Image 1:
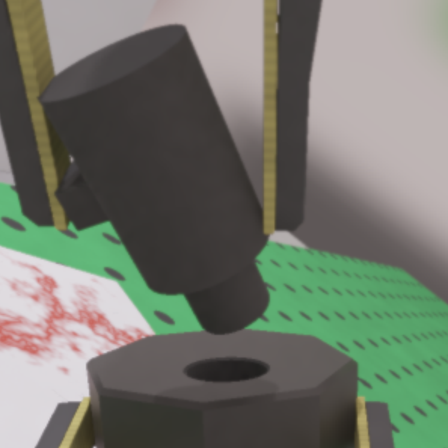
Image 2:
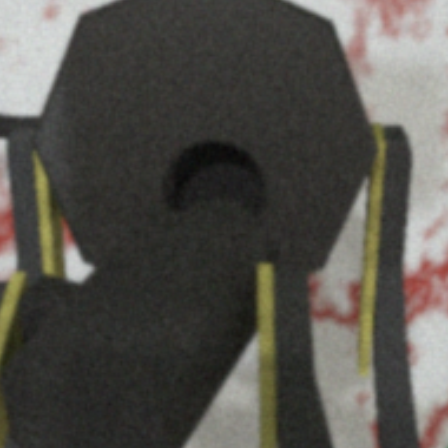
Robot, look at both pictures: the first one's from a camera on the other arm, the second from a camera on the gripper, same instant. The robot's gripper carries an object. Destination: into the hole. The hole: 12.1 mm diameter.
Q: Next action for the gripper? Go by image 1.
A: Tilt the object's back end 21° right and 20° farther from the camera, pivoting on its tip. Move the object 1.6 mm left and 3.9 mm farther from the camera. Then slide it straight in.
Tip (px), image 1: (235, 311)
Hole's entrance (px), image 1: (226, 368)
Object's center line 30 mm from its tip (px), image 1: (130, 99)
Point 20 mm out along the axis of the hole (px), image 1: (220, 230)
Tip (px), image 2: (226, 237)
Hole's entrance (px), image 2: (214, 192)
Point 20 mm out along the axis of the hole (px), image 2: (200, 221)
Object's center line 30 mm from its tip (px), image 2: (102, 400)
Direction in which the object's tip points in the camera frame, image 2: [0.36, -0.54, 0.76]
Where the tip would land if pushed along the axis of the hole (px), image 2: (231, 222)
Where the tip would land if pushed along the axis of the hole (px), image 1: (238, 376)
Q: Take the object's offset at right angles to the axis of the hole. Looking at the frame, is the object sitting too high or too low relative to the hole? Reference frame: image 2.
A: Too low
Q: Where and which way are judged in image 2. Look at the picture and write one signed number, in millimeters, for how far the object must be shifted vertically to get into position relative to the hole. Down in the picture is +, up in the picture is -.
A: -3.7 mm
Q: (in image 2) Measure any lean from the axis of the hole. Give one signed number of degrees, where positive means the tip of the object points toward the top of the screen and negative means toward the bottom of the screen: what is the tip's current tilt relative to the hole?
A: 21
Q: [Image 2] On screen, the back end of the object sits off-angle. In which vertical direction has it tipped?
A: Down
